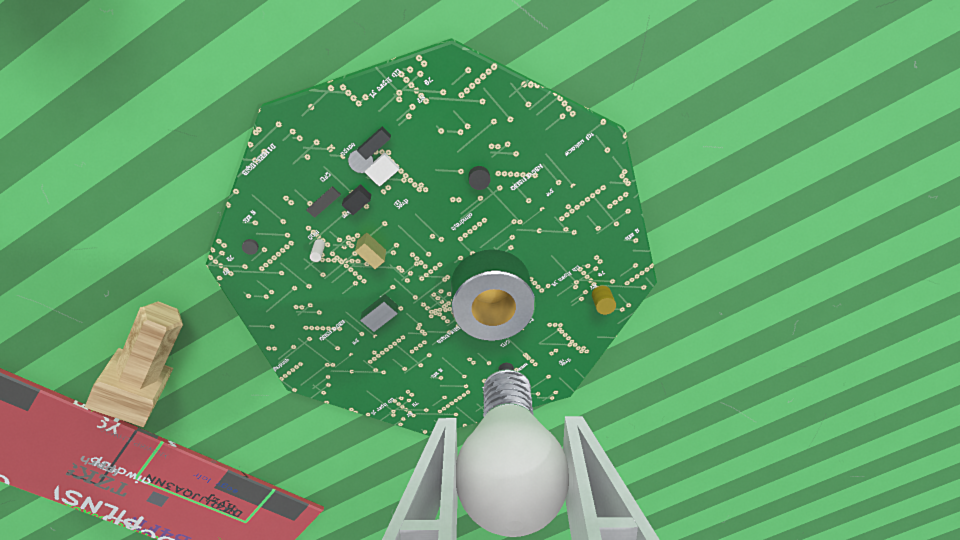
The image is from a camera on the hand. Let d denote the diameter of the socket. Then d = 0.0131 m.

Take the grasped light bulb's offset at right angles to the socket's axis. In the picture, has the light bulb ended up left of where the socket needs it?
No
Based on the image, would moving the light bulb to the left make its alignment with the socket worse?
No
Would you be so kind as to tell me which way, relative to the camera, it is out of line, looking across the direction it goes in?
Away from the camera
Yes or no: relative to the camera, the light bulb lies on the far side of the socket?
Yes
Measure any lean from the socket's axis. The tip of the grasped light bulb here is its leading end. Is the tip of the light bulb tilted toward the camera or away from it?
toward
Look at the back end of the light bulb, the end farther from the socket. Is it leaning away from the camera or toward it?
Away
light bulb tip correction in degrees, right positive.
-3
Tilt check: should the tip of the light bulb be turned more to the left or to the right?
left
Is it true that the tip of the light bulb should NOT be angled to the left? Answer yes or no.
no
